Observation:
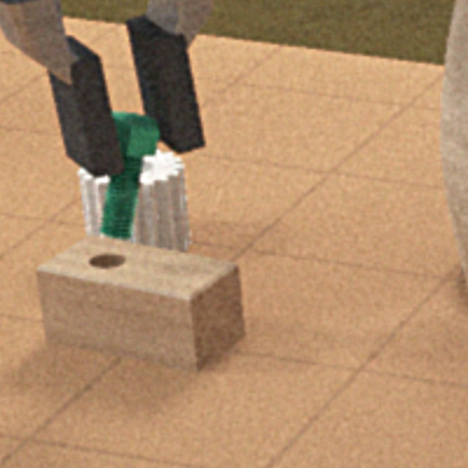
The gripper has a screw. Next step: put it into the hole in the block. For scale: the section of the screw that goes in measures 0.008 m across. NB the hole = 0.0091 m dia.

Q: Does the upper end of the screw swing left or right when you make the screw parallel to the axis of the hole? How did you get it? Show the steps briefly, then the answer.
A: Bottom at [115, 234]
20 mm back along its center line: [128, 155]
If it were straight, that would be at [105, 156]
The difference has a component of 22.7 px right
At about 4.32 px/mm, that's 22.7 / 4.32 = 5.3 mm
Its upper end leans asin(5.3 / 20) = 15° that way, so its bottom points left
Answer: Left
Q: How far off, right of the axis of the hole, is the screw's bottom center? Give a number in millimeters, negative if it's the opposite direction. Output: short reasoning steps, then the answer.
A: Bottom at [115, 234], hole at [107, 261]
Gap along the axis ≈ 9.2 mm
Pushed straight in, it lands at [119, 269]
Its miss has a component of 10.9 px right
Scale that way ≈ 4.21 px/mm
Offset = 10.9 / 4.21 = 2.6 mm
Answer: 2.6
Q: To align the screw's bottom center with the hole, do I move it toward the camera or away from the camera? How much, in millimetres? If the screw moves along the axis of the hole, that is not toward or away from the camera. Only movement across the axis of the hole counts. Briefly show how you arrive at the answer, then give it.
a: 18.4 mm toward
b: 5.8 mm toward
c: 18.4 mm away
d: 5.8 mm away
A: Bottom at [115, 234], hole at [107, 261]
Gap along the axis ≈ 9.2 mm
Pushed straight in, it lands at [119, 269]
Its miss has a component of 9.5 px toward the camera
Scale that way ≈ 1.65 px/mm
Offset = 9.5 / 1.65 = 5.8 mm
Answer: d
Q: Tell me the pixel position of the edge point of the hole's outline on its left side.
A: [88, 262]
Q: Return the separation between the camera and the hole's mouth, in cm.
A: 65.0 cm
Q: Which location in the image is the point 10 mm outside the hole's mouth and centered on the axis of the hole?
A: [102, 223]
